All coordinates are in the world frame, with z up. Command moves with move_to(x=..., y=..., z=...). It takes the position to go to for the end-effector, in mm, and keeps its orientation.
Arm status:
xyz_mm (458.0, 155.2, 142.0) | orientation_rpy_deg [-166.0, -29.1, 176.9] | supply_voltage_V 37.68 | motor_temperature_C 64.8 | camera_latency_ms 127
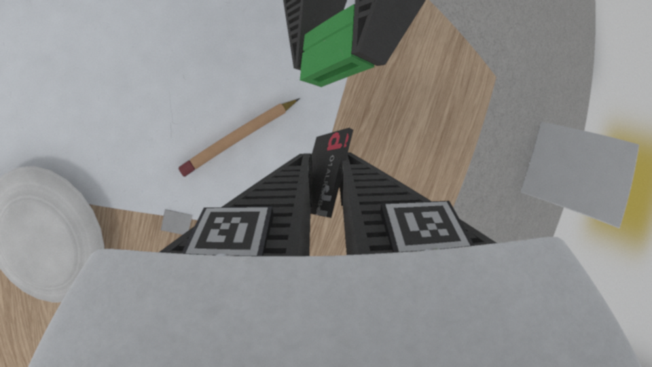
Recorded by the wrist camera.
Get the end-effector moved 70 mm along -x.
move_to(x=388.0, y=155.2, z=142.0)
